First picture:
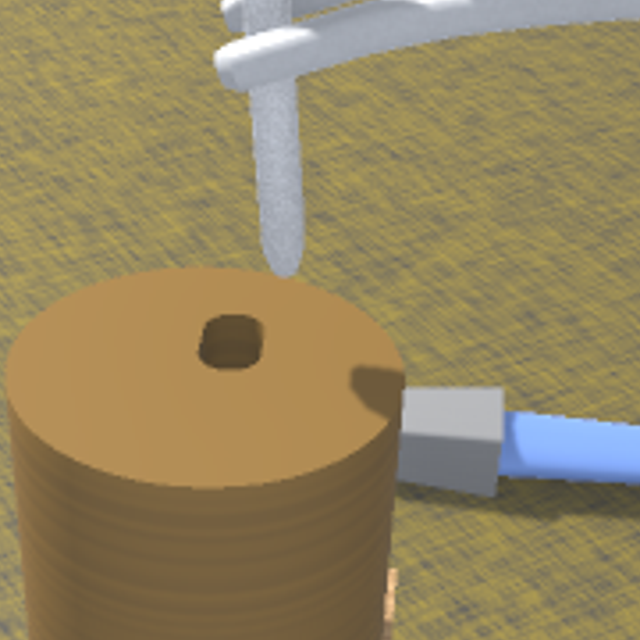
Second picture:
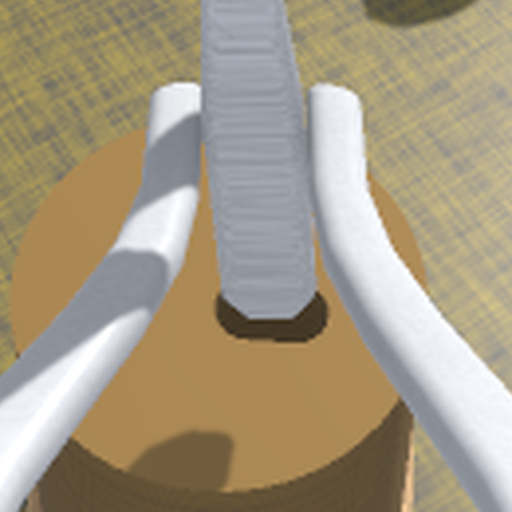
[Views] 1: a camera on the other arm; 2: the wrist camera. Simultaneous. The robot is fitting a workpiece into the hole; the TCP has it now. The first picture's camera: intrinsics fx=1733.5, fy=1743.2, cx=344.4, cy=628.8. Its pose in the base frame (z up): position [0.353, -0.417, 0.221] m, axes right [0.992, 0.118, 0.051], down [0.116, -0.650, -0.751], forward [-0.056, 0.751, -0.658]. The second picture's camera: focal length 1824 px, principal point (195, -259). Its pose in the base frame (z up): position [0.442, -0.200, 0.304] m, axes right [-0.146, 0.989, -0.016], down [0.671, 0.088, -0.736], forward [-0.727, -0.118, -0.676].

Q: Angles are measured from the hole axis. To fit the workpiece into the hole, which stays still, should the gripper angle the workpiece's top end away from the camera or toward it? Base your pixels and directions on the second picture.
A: Angle the top end 5 degrees toward the camera.
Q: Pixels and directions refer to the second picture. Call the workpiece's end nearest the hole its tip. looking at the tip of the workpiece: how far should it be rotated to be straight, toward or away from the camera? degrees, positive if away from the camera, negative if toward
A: +5°
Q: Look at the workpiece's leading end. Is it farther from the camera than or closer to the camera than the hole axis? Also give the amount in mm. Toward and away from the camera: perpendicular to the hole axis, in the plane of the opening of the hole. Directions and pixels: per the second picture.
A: 7.1 mm closer
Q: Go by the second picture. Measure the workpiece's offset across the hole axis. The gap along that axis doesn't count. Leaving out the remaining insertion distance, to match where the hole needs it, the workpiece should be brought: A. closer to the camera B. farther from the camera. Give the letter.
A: B
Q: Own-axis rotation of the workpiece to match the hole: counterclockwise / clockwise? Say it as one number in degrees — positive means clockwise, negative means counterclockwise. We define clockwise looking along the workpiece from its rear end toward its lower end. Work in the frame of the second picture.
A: 4
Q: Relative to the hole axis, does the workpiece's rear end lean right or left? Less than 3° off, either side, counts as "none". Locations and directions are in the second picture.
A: left
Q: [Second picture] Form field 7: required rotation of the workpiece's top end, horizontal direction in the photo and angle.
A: Right, 4°
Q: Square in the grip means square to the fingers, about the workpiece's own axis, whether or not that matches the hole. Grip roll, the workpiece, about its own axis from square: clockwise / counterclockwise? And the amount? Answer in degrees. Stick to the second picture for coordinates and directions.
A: 0°
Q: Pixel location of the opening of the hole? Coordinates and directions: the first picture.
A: (232, 341)
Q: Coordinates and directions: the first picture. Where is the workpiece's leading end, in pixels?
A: (285, 262)
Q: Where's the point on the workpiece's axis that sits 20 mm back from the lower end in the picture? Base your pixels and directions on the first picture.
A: (275, 126)
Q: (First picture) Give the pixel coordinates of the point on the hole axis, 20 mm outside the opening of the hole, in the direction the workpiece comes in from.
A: (233, 210)
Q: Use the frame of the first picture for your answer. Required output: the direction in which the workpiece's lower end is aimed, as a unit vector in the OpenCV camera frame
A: [0.04, 0.70, 0.71]
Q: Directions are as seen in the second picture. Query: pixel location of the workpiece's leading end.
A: (270, 307)
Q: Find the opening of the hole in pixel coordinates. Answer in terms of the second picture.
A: (271, 310)
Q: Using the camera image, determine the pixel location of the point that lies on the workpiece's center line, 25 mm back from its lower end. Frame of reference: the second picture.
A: (258, 173)
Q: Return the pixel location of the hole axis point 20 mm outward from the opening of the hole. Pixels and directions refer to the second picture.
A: (273, 223)
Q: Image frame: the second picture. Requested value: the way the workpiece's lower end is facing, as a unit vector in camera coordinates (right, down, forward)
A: [0.08, 0.79, 0.60]
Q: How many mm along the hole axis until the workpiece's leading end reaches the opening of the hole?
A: 12.8 mm
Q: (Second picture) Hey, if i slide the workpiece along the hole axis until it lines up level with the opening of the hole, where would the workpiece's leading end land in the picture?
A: (269, 361)
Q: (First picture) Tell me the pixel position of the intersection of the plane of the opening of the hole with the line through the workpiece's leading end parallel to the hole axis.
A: (283, 344)
